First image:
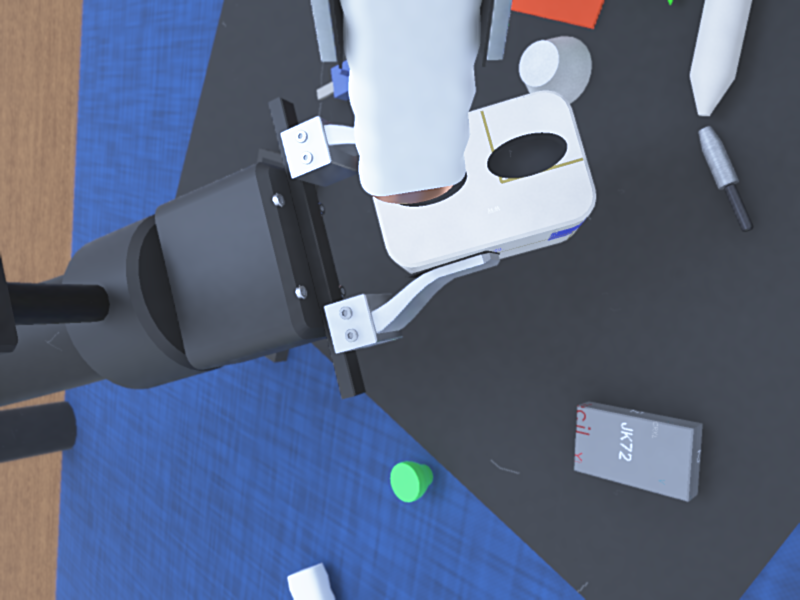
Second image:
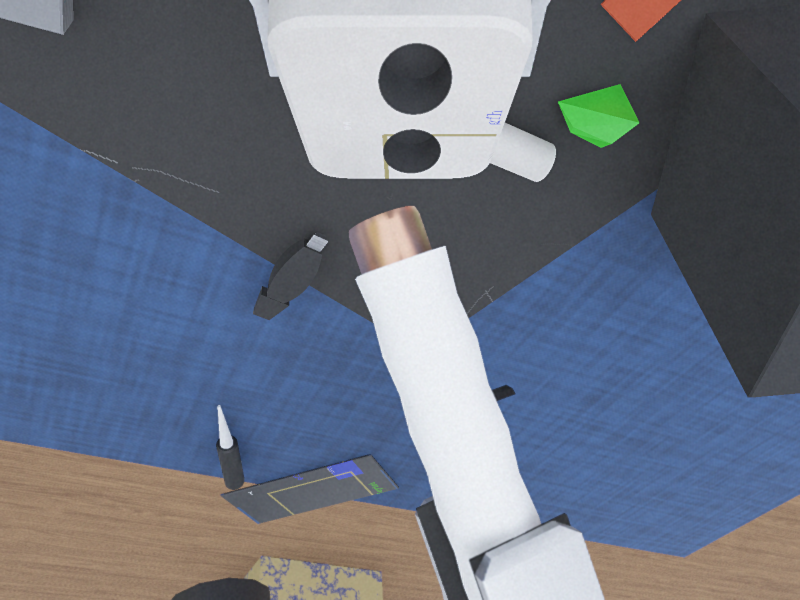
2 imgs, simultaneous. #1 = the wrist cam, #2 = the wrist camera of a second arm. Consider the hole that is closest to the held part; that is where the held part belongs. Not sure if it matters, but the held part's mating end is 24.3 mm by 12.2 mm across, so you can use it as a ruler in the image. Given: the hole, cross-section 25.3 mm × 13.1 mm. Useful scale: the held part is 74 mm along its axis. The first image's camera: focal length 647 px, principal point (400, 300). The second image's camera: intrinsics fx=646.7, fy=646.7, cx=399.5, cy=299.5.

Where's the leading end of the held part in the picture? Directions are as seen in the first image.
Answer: (412, 185)
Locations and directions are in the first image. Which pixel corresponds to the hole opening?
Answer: (428, 184)
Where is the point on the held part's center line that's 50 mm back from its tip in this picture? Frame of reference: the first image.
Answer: (411, 43)
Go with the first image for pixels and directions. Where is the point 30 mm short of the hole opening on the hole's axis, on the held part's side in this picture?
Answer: (417, 158)
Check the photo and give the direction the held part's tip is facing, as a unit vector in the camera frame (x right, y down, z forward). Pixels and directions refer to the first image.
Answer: [0.02, 0.42, 0.91]
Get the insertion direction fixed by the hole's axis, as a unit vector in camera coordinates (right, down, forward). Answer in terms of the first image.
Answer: [0.14, 0.05, 0.99]
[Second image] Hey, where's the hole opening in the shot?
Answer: (415, 82)
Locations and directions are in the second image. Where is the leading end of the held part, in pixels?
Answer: (381, 220)
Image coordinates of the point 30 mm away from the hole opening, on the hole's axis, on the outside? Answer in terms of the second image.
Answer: (415, 246)
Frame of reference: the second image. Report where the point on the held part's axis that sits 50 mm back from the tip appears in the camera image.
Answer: (479, 501)
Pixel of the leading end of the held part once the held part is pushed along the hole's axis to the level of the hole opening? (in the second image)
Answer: (382, 72)
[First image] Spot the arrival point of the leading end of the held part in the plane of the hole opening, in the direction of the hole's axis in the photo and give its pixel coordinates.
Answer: (422, 204)
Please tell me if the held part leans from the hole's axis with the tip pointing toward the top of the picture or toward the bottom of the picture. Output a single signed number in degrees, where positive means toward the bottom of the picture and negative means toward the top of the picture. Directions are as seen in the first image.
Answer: 22
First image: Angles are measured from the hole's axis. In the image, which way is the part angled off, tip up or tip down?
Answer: Tip down
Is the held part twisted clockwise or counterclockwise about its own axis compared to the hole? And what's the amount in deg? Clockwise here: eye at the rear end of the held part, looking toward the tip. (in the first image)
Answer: Clockwise, 3 degrees
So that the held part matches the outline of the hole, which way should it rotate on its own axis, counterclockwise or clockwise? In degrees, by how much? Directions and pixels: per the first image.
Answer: Counterclockwise, 3 degrees
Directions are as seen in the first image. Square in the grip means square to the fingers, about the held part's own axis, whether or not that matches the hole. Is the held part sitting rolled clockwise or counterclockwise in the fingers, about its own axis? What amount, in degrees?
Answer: Counterclockwise, 10 degrees
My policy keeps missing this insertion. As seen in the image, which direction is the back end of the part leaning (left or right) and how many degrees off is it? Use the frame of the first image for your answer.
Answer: Right, 6 degrees
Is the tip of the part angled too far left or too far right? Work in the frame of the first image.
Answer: Too far left
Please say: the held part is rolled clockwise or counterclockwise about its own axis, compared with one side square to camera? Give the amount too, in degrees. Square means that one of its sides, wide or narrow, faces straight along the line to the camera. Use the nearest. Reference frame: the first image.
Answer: Counterclockwise, 10 degrees
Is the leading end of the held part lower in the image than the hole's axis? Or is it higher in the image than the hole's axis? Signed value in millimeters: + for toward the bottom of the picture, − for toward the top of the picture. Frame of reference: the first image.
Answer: 6
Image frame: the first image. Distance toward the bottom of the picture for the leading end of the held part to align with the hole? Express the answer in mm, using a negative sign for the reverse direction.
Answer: -6
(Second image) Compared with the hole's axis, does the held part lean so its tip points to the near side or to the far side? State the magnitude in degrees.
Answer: Near side, 12 degrees
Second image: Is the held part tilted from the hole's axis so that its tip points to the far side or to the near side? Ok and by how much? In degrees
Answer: Near side, 12 degrees
